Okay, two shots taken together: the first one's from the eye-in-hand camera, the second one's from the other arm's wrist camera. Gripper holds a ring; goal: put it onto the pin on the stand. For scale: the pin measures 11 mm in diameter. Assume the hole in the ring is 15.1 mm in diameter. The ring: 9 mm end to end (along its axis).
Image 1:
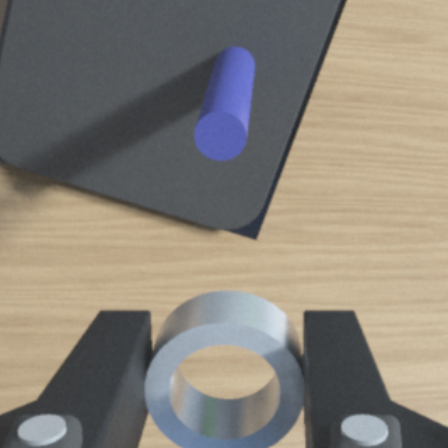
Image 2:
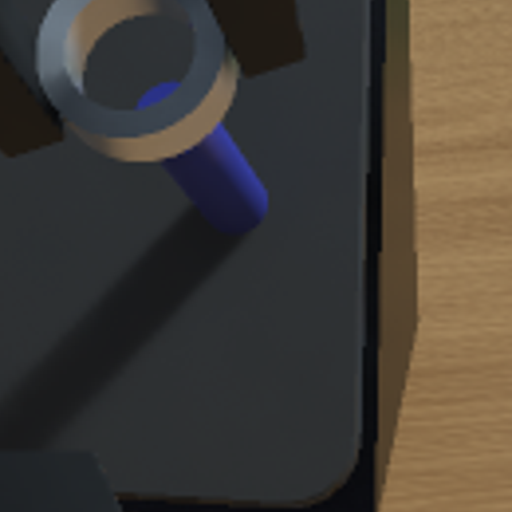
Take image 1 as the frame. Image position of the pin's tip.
[220, 136]

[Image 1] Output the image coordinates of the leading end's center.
[228, 355]

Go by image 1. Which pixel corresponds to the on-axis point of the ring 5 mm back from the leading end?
[226, 375]

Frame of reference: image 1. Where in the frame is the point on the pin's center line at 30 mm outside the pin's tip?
[208, 195]

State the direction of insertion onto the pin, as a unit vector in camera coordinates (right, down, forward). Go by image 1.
[0.00, -0.38, 0.92]

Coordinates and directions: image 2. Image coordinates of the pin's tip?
[171, 117]

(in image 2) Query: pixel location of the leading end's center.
[145, 74]

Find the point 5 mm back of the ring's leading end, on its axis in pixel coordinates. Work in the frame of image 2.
[137, 59]

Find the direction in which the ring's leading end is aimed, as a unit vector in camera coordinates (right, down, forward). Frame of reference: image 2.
[0.33, 0.33, 0.89]

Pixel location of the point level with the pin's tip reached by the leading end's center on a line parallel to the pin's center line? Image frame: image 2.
[229, 187]

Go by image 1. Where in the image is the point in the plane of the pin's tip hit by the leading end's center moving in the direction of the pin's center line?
[244, 191]

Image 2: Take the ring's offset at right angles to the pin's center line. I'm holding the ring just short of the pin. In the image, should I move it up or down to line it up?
up

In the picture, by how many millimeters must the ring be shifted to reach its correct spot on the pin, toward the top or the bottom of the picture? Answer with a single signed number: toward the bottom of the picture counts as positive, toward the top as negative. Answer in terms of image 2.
-11.1 mm

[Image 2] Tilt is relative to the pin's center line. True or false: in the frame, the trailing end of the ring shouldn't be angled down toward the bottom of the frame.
False

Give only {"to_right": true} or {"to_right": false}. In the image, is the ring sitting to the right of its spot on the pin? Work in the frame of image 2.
{"to_right": true}

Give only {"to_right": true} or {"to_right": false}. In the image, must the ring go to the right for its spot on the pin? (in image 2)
{"to_right": false}

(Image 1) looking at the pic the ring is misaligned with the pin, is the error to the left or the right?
to the right

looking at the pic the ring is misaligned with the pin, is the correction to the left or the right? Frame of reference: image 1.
to the left
